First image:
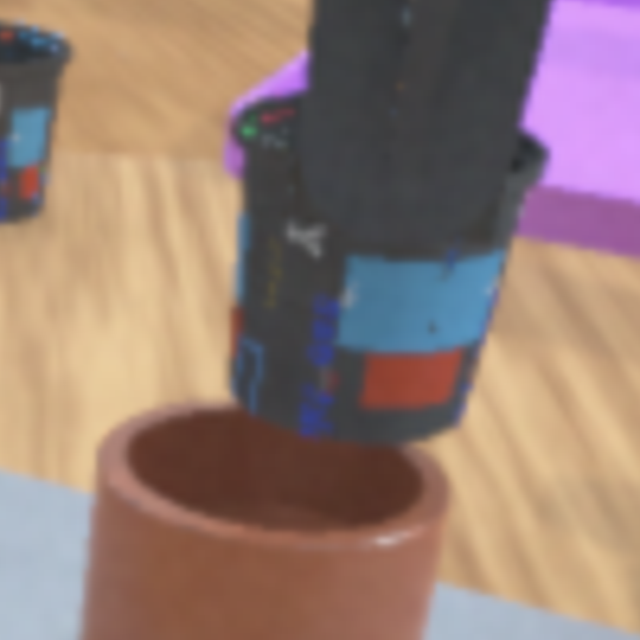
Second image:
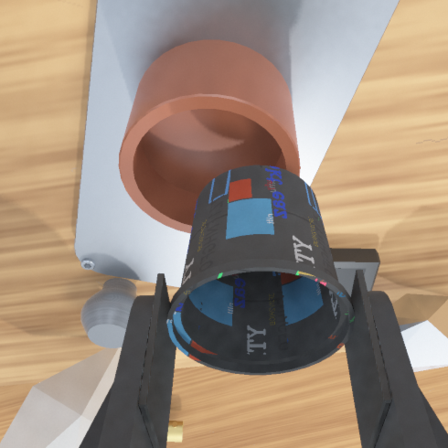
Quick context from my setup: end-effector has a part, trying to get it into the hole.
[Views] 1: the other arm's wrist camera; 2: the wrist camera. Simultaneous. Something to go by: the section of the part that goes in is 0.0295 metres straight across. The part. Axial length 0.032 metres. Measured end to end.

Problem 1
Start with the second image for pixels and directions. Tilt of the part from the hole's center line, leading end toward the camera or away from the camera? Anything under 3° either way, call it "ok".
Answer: ok
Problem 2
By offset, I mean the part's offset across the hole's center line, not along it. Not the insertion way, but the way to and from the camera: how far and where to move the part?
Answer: 7 mm closer to the camera
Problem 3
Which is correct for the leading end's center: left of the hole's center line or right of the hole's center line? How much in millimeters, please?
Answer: right, 11 mm
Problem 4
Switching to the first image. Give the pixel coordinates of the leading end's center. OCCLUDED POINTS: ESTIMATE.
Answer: (345, 395)
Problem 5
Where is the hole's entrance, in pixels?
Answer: (274, 466)
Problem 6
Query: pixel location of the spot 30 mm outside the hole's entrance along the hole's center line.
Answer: (309, 222)
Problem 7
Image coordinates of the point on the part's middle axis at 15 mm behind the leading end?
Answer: (365, 278)
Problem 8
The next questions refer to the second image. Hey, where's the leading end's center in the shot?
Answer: (256, 212)
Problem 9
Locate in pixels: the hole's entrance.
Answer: (210, 174)
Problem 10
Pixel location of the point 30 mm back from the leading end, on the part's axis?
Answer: (260, 318)
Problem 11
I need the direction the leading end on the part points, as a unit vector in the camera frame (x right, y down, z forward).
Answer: [-0.01, -0.68, 0.73]
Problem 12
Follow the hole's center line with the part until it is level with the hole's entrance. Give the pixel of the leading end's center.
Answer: (256, 196)
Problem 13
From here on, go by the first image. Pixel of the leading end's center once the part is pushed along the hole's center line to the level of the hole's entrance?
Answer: (338, 439)
